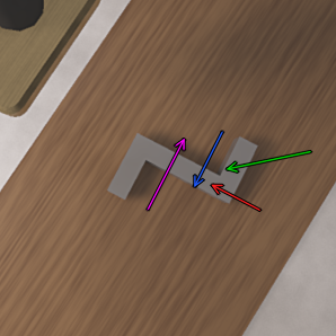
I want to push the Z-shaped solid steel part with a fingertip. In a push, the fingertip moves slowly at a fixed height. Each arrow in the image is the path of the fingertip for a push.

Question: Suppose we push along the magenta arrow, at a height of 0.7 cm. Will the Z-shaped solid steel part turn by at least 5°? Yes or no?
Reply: Yes
